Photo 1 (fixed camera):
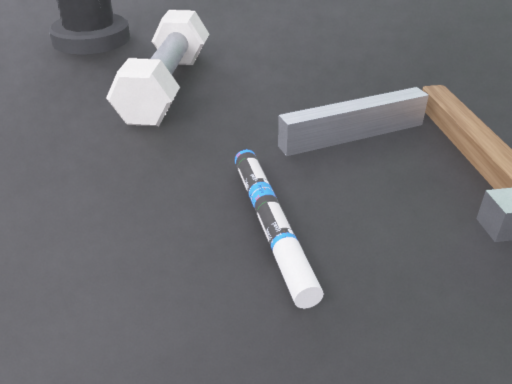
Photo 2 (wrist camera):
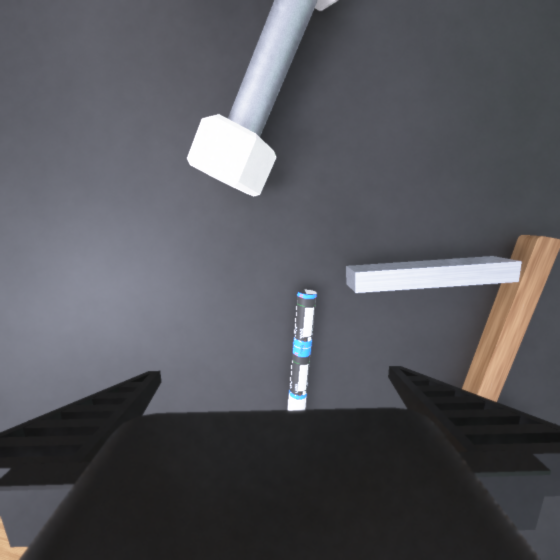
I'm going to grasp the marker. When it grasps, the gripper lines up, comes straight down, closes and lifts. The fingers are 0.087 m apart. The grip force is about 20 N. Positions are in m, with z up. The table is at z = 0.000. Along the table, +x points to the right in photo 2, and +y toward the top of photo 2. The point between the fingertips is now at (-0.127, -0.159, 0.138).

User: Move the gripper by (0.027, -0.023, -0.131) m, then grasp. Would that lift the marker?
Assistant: Yes.
